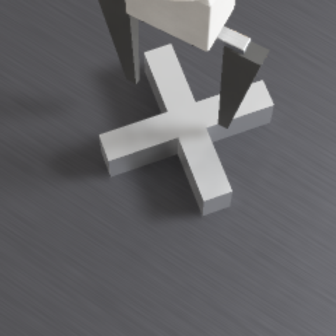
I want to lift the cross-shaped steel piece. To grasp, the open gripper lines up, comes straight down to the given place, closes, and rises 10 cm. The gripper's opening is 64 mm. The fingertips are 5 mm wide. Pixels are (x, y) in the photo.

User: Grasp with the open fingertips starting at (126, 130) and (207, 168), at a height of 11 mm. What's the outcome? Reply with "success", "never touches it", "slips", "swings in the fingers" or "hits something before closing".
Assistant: hits something before closing
